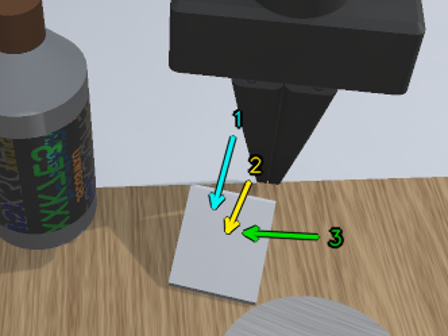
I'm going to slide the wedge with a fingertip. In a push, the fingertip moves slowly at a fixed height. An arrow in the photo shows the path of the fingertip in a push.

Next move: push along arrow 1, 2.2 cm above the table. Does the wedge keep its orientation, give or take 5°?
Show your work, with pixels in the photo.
The push goes from (233, 137) to (214, 206).
In the photo, it goes mostly down.
The center of mass is at (224, 237). Projected to the push's height, it's at (226, 224).
The push's line passes left of the center of mass.
Pushing down, left of the center of mass, turns it counterclockwise.
Answer: No.
